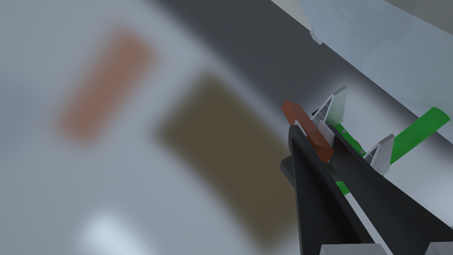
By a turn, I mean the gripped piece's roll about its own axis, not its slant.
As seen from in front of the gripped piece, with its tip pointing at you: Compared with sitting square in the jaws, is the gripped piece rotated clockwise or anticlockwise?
anticlockwise
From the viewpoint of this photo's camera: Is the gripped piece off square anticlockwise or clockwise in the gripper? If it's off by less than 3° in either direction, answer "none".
clockwise
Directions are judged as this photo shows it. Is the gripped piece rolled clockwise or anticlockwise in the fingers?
clockwise
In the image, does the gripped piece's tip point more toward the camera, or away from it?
away
